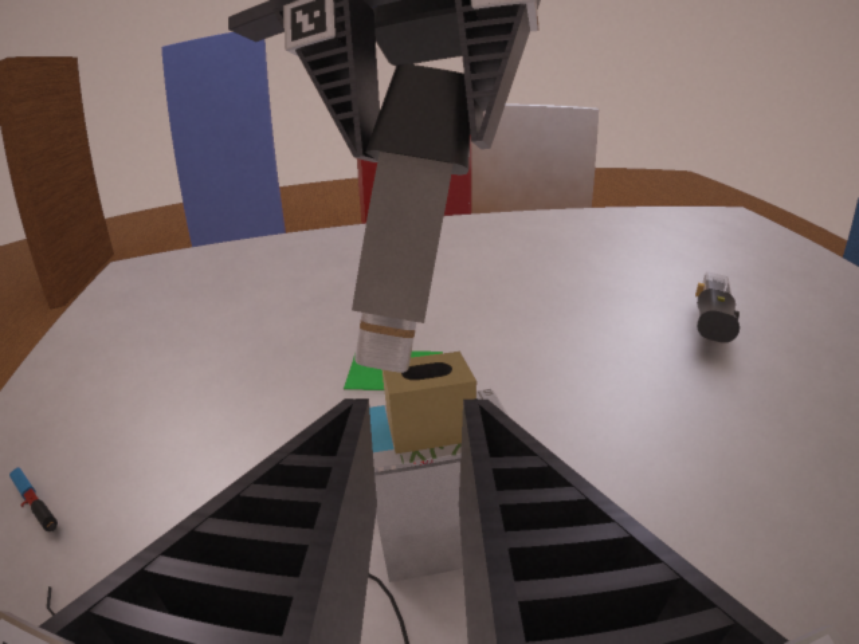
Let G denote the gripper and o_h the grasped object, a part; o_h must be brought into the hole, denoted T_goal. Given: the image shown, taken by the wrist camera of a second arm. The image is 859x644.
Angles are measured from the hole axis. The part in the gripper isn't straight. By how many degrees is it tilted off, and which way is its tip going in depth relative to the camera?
16°, tip toward the camera
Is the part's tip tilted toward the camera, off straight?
Yes.
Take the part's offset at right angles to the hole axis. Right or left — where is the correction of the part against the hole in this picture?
Right
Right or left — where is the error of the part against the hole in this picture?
Left
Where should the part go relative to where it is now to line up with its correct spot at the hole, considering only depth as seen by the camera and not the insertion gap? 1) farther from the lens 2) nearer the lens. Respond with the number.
1
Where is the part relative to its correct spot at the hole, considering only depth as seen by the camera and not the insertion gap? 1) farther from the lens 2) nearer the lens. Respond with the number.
2
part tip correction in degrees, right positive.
14
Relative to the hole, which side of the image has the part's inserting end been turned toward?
Left
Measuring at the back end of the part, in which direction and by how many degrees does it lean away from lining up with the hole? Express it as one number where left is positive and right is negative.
-14°
